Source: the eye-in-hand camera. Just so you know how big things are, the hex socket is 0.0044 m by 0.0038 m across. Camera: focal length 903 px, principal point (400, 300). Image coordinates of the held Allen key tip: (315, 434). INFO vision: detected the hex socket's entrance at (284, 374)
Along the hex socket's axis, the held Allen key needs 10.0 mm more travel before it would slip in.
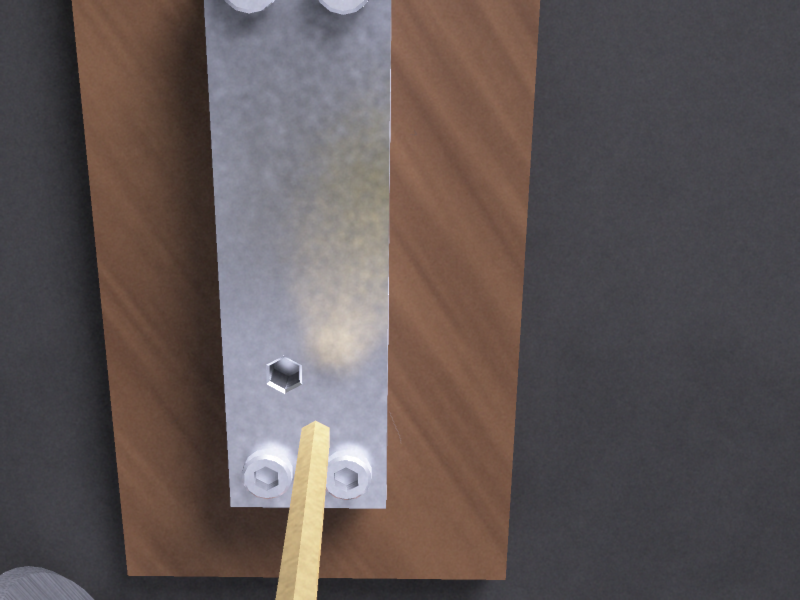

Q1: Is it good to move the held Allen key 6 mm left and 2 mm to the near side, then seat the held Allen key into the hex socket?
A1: Yes. It's already straight, so go ahead.
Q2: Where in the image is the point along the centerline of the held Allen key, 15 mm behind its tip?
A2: (308, 499)
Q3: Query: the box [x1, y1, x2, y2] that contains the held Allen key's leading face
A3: [302, 420, 329, 447]
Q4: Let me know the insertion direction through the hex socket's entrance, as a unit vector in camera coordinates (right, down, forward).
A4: [0.00, -0.32, 0.95]
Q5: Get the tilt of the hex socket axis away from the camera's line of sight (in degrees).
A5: 24
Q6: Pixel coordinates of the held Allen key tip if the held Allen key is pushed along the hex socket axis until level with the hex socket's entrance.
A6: (322, 398)
